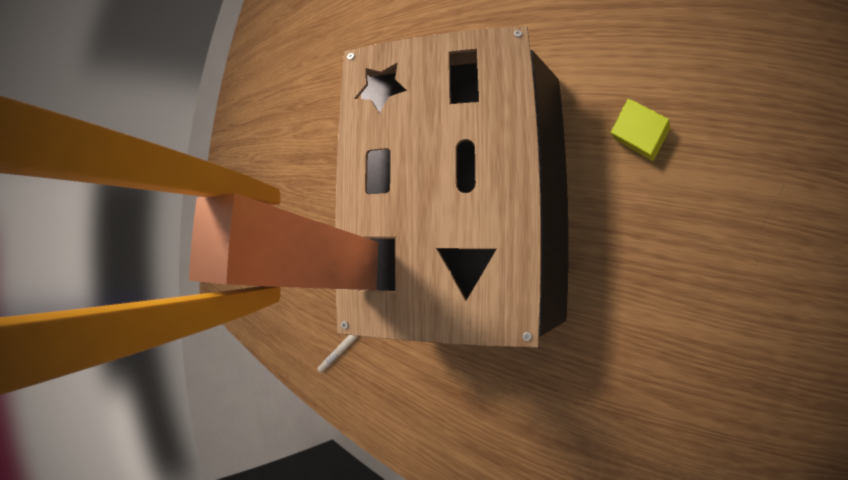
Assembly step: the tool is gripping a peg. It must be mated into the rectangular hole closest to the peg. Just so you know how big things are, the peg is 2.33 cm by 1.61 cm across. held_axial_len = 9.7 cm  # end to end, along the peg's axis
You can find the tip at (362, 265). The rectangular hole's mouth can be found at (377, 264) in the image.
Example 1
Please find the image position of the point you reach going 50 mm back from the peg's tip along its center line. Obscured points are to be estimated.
(305, 255)

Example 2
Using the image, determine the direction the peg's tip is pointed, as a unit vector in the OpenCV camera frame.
[0.26, 0.12, 0.96]

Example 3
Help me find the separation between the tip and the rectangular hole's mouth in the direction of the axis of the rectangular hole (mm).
7.3 mm

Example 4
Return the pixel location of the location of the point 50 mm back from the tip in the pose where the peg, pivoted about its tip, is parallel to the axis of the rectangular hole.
(303, 272)

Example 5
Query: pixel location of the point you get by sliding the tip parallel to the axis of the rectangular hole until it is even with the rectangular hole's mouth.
(368, 264)

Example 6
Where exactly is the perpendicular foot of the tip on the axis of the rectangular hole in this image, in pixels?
(370, 265)

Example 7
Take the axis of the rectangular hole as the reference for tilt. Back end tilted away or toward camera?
toward

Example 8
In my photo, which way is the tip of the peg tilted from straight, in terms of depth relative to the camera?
Away from the camera

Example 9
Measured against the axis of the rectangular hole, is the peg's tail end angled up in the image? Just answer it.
Yes

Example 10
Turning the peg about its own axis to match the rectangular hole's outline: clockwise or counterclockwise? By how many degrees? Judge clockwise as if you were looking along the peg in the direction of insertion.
0 degrees

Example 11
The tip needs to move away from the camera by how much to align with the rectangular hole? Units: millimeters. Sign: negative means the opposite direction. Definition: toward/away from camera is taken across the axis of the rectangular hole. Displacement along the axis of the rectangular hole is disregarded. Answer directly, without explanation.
-4.7

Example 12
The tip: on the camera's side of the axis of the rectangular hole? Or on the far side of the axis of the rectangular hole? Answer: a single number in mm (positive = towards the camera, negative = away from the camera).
-4.7
